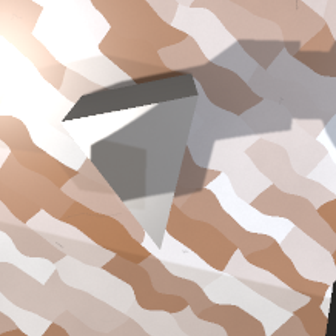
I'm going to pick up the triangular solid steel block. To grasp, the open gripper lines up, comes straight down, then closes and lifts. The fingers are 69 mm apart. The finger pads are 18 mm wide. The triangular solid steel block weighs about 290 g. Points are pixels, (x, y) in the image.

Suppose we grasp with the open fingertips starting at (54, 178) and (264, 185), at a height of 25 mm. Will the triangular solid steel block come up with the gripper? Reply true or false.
true
